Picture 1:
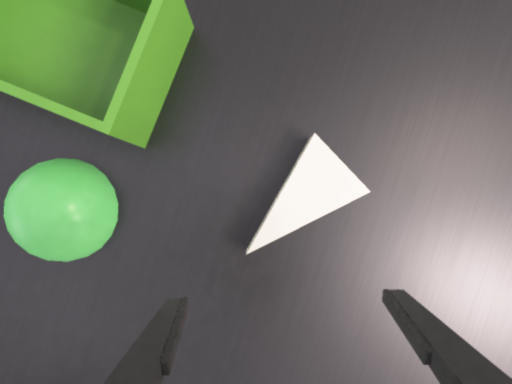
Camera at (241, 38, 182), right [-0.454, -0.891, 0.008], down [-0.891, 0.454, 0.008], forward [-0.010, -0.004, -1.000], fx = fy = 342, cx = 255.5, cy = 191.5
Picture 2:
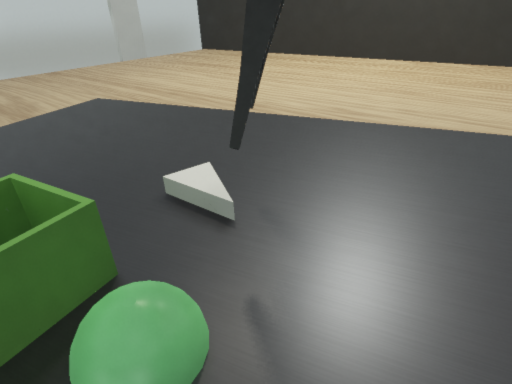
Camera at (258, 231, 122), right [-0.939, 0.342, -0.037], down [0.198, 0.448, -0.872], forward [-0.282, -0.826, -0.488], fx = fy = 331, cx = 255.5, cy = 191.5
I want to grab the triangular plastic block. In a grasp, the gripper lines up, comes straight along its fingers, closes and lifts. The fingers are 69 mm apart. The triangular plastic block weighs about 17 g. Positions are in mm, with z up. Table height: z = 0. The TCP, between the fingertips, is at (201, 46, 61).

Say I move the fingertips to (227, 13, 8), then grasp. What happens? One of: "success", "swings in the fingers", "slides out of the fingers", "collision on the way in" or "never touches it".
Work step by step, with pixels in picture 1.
Open fingertips: (241, 193) and (376, 188)
Their height above the table: 8 mm
Way in: clear.
The fingers overlap it by 7 mm from their tips.
Width at the pads: 45 mm
Once gripped, the pads press on it about 15° from head-on.
Weight: about 17 g
Center of mass: (308, 192)
The pads can hold that.
Answer: success

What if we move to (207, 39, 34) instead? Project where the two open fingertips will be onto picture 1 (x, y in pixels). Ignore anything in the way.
(207, 263) and (366, 256)

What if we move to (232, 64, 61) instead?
(101, 247) and (296, 240)

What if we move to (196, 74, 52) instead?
(132, 341) and (314, 334)
